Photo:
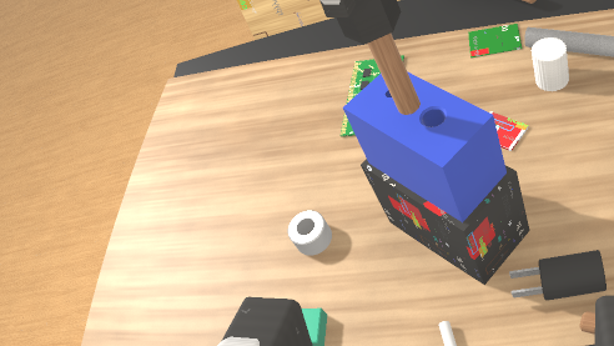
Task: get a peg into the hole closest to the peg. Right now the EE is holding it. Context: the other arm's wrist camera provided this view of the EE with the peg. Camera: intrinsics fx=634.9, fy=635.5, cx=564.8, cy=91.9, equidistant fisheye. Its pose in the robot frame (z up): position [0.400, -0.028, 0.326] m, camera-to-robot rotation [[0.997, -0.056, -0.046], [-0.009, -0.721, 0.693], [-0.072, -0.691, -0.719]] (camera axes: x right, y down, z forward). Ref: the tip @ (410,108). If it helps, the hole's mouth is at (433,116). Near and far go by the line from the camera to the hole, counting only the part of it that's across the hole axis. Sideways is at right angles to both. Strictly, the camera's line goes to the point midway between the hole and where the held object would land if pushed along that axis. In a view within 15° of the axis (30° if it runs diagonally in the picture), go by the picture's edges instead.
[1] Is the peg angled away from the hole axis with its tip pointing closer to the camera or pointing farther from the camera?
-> closer
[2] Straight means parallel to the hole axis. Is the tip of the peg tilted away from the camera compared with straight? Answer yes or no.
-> no
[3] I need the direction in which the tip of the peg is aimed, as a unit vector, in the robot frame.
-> [0.07, -0.01, -1.00]
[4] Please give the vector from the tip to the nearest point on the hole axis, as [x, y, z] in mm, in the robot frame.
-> [10.0, 0.3, 0.0]
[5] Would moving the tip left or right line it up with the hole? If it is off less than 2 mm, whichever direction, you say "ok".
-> right
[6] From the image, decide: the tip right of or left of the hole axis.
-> left
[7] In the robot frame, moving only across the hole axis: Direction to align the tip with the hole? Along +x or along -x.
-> +x
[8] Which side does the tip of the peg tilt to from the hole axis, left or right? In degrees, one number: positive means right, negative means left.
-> +4
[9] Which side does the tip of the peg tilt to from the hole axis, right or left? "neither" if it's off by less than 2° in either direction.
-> right
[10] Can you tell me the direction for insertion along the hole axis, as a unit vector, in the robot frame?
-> [0.00, 0.00, -1.00]
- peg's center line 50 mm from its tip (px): (375,30)
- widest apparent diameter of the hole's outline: 24 px
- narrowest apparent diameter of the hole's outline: 17 px
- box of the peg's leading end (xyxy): [402, 102, 418, 114]
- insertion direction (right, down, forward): [0.07, 0.69, 0.72]
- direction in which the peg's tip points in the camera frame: [0.14, 0.70, 0.70]
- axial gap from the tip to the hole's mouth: 7 mm
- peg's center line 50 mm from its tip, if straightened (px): (383,30)
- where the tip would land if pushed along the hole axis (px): (413,117)
